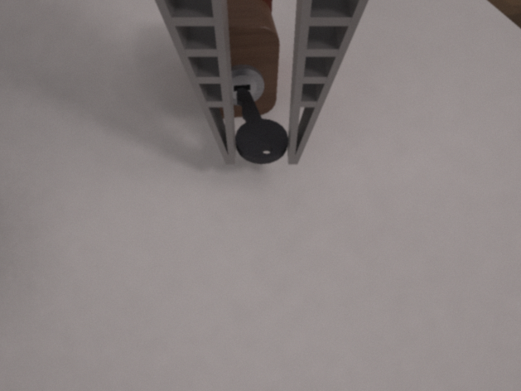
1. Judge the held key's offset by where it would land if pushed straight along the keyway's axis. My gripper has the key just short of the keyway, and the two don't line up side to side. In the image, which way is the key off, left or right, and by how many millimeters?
Left, 1.0 mm
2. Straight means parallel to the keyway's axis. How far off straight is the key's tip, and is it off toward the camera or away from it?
4°, toward the camera
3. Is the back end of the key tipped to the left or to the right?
right
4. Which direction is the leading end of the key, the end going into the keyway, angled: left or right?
left
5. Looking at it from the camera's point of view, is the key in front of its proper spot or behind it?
front
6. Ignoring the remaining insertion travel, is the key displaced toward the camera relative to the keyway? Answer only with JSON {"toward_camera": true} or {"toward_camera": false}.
{"toward_camera": true}
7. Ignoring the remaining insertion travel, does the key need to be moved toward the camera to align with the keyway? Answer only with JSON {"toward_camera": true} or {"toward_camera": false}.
{"toward_camera": false}
